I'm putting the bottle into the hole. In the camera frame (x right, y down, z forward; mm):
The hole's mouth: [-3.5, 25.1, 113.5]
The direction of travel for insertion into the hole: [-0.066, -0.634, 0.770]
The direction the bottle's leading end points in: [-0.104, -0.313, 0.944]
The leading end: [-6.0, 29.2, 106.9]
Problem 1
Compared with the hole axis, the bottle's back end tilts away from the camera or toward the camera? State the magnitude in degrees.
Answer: Toward, 21 degrees
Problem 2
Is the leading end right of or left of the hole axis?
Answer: Left
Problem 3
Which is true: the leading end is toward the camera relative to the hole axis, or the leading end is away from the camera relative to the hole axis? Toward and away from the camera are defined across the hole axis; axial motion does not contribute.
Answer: Toward
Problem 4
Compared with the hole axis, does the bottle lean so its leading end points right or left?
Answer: Left
